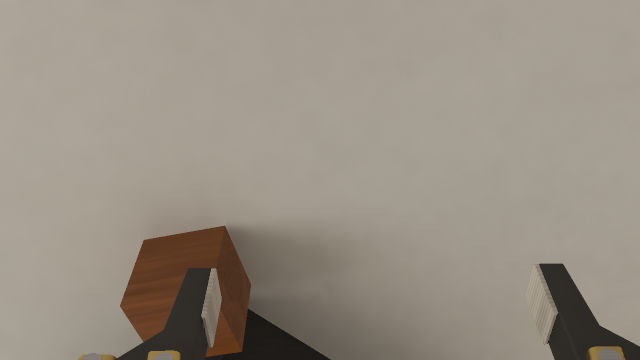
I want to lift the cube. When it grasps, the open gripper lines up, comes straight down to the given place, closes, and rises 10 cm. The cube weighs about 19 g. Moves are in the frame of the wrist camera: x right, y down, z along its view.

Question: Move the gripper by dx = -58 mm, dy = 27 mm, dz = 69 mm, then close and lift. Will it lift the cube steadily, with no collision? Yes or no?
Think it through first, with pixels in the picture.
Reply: Open fingertips: (96, 322) and (307, 320)
Their height above the table: 16 mm
Way in: clear.
The fingers overlap it by 15 mm from their tips.
Width at the pads: 32 mm
Once gripped, the pads press on it about 5° from head-on.
Weight: about 19 g
Center of mass: (191, 294), 14 mm horizontally from the middle of where it's gripped
The pads can hold that.
Answer: Yes
